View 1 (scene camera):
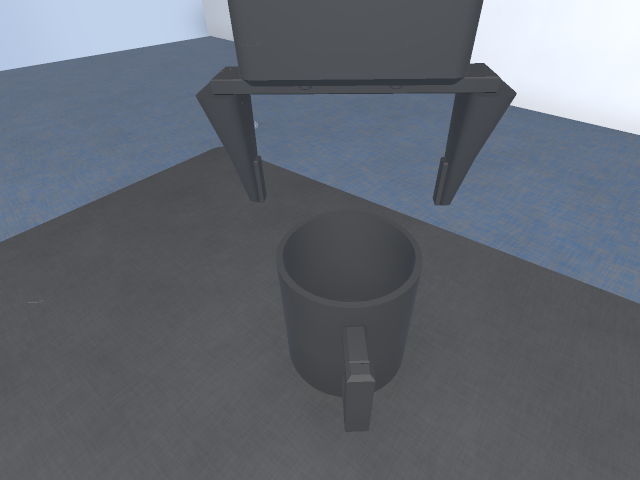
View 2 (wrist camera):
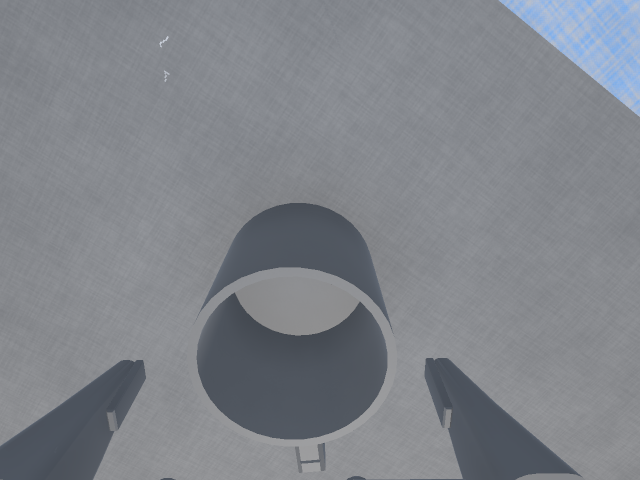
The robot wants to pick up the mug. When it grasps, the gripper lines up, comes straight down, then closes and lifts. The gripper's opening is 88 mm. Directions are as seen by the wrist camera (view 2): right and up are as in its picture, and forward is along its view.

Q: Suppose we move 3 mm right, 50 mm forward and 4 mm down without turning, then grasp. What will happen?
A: It's held firmly, and lifts cleanly.

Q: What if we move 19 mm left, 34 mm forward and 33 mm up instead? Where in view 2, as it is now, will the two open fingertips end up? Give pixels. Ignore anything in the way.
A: (128, 258) and (356, 257)

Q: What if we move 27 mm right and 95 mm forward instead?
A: (264, 319) and (436, 318)
